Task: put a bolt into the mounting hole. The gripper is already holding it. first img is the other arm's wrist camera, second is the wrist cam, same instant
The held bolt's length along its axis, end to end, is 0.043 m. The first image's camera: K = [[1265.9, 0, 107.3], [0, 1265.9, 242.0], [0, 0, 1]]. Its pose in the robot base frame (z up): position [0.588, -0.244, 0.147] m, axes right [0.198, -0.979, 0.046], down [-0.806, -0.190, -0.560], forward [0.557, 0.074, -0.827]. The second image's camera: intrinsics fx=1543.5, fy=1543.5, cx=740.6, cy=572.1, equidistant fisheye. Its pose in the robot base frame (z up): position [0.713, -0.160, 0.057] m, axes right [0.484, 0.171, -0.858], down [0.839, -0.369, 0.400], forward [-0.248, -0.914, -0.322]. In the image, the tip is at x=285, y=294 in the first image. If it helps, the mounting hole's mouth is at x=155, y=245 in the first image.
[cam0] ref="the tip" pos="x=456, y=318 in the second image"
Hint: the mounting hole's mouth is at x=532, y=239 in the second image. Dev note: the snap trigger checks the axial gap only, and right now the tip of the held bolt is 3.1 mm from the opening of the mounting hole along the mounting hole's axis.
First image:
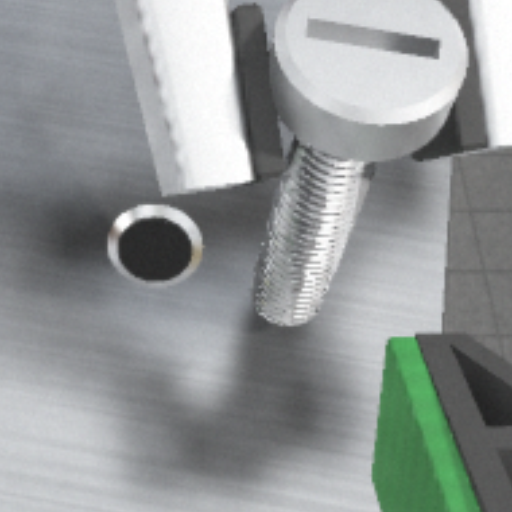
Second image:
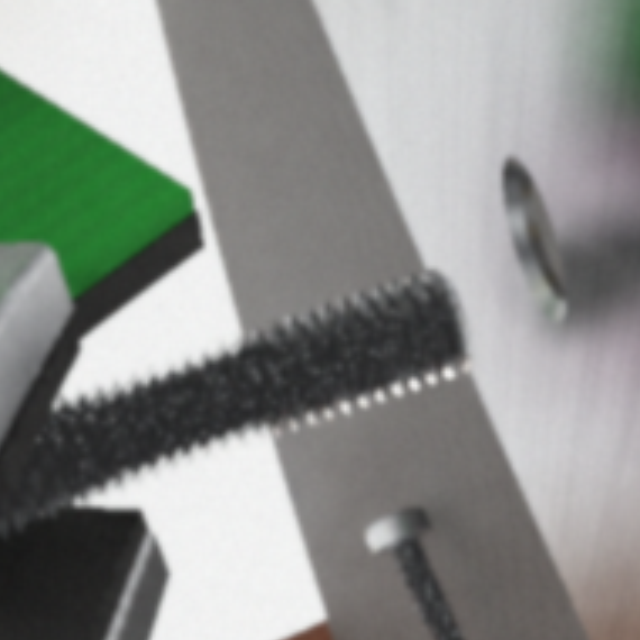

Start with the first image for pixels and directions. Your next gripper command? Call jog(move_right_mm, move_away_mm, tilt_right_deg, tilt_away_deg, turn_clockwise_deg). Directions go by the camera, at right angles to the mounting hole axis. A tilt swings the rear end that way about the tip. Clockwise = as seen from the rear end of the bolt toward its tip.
jog(-15.1, 4.2, 0, 0, 0)
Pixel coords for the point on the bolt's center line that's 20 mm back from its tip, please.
x=319, y=195
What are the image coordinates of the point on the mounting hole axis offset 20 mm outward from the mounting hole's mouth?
x=168, y=144
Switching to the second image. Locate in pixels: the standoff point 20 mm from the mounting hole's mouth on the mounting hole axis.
x=217, y=340
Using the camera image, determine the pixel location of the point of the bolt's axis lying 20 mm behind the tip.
x=184, y=410
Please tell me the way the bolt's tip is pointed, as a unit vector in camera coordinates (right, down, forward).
[0.89, -0.34, 0.30]
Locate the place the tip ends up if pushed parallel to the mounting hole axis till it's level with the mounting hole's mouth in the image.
x=497, y=305
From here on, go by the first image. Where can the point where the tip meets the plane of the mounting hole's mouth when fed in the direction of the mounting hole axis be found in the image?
x=281, y=307
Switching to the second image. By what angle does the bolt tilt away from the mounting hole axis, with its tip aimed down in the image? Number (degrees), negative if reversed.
0
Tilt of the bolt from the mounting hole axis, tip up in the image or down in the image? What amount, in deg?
0°
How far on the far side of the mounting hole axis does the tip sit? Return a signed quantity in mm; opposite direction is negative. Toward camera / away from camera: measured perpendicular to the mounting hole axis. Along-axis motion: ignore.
+15.2
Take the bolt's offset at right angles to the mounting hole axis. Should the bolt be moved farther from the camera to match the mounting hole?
No
